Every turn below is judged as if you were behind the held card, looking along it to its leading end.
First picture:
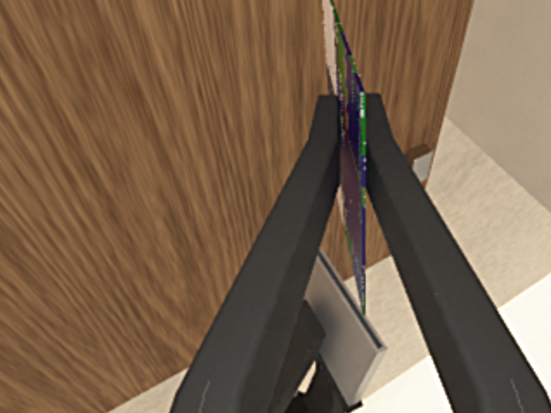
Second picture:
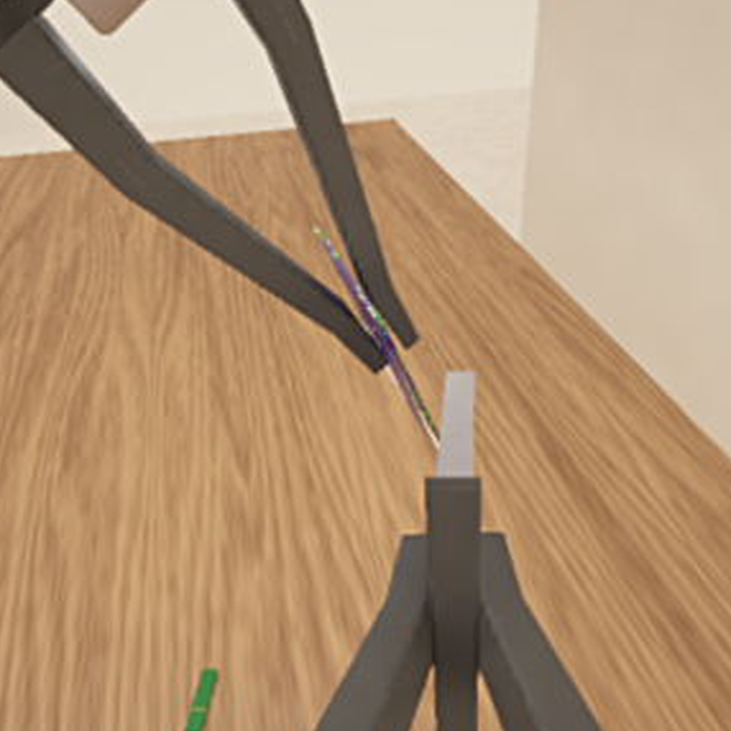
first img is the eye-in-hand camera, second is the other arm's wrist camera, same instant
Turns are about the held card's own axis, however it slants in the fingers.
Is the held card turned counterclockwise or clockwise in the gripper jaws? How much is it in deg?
counterclockwise, 10 degrees
